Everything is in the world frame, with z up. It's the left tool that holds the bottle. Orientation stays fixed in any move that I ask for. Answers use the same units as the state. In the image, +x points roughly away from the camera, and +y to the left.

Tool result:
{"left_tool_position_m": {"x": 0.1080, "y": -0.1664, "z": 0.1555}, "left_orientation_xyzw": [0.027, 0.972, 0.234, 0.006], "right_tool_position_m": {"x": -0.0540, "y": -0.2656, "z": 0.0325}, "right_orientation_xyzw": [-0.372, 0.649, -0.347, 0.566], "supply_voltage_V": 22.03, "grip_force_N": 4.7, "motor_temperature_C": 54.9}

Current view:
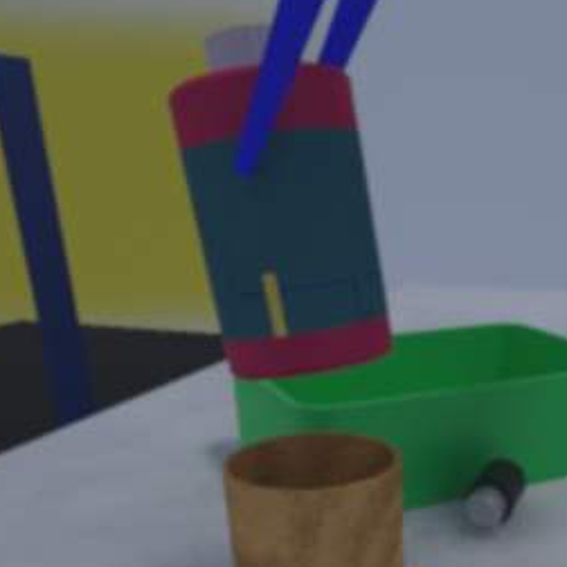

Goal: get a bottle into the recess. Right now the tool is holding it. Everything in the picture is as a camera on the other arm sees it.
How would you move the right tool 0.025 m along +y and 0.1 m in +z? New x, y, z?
{"x": -0.0540, "y": -0.2406, "z": 0.1325}
